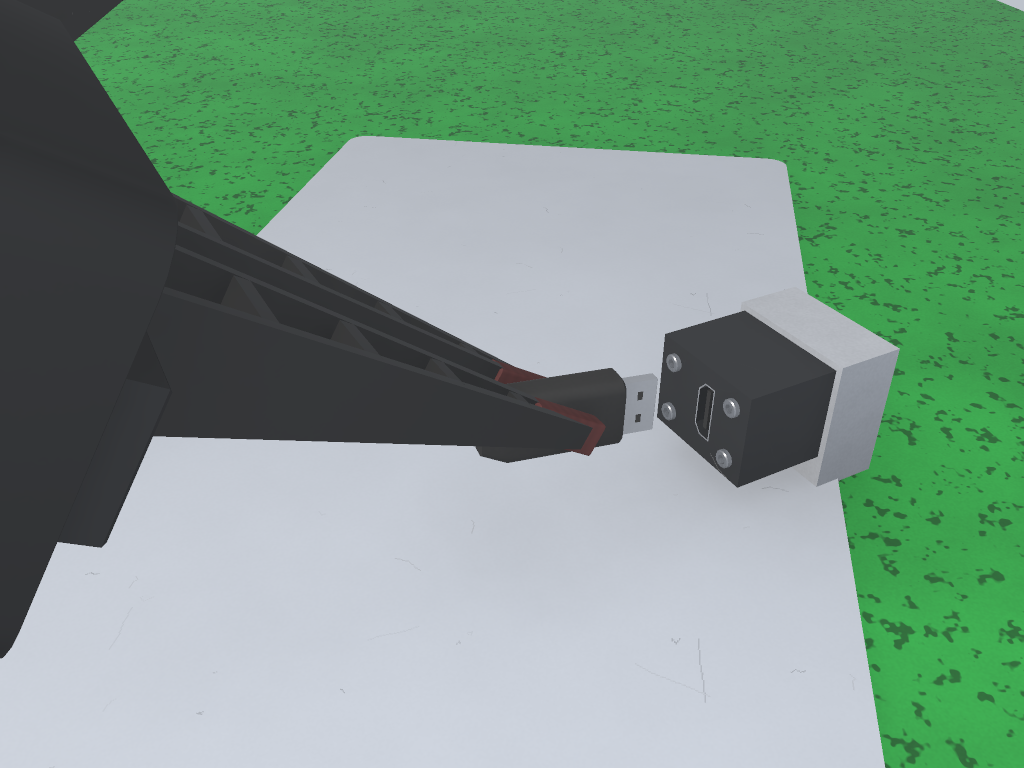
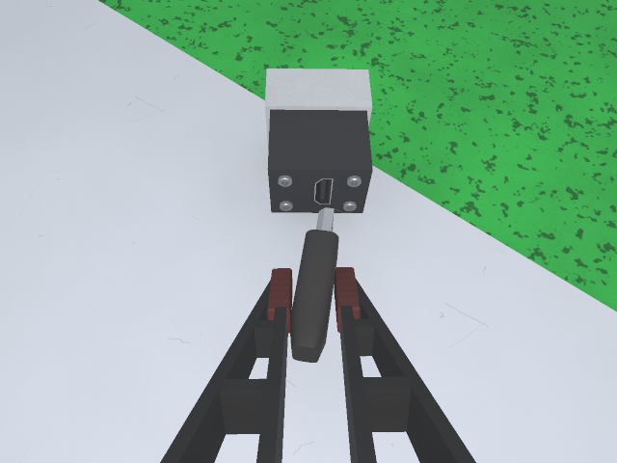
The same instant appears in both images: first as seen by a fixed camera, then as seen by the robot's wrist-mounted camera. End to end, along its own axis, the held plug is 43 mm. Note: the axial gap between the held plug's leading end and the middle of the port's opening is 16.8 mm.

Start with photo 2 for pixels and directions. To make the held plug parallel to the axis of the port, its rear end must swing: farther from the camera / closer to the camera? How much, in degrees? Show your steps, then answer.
Tip at [326, 220]
30 mm back along its center line: [312, 309]
If it were straight, that would be at [329, 312]
The difference has a component of 1.9 px closer to the camera
At about 1.27 px/mm, that's 1.9 / 1.27 = 1.5 mm
Its rear end leans asin(1.5 / 30) = 3° that way, so its tip points farther from the camera
Final answer: 3 degrees farther
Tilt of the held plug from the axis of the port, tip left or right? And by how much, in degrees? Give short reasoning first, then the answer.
Tip at [326, 220]
30 mm back along its center line: [312, 309]
If it were straight, that would be at [329, 312]
The difference has a component of 17.2 px left
At about 3.59 px/mm, that's 17.2 / 3.59 = 4.8 mm
Its rear end leans asin(4.8 / 30) = 9° that way, so its tip points right
Final answer: 9 degrees right
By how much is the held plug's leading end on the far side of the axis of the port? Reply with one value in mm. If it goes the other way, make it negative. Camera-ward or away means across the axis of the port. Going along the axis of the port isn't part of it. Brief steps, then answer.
Photo 2: tip at [326, 220], port at [323, 192]
Photo 1: tip at [651, 399], port at [704, 410]
Let g be the gap along the axis, d the offset away from photo 2's camera, and s the offset to the right in photo 2
s ≈ 0.7 mm
In photo 2 it looks 8.8 mm out along the axis: 0.82 g + 0.57 d = 8.8
In photo 1 it looks -6.5 mm across the axis (down is positive): 0.78 d + 0.62 s = -6.5
Solving: g = 16.9 mm, d = -8.9 mm
Final answer: -8.9
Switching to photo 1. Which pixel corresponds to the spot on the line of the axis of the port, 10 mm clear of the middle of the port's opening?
[671, 421]
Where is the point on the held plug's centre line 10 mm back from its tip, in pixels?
[612, 405]
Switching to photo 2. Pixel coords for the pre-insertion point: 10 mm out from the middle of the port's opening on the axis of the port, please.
[323, 216]
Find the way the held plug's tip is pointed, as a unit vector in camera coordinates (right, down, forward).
[0.15, -0.83, 0.53]
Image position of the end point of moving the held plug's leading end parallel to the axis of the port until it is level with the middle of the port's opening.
[324, 176]
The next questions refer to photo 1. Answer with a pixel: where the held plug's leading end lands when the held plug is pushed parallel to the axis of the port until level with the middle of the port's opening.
[708, 381]
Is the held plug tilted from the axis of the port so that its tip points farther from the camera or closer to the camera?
closer
